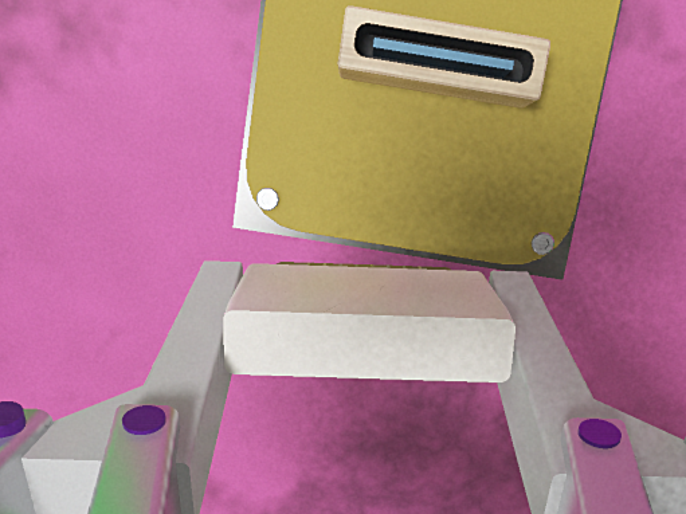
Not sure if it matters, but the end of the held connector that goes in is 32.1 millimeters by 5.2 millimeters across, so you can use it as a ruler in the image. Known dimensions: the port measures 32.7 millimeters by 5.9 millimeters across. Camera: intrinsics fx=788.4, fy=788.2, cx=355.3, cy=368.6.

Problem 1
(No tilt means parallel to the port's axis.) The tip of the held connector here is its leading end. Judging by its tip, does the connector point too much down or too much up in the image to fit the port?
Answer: up
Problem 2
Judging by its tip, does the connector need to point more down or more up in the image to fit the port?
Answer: down
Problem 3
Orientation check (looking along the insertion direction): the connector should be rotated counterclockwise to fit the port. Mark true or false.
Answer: False
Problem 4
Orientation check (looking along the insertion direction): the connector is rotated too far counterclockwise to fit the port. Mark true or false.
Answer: True
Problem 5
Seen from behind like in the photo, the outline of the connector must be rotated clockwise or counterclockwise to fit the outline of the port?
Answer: clockwise
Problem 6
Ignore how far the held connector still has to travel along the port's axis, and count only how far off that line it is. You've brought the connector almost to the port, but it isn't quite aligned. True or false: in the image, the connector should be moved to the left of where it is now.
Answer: False
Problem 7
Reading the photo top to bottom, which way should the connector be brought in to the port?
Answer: Toward the top
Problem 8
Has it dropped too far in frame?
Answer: Yes
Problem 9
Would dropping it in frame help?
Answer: No
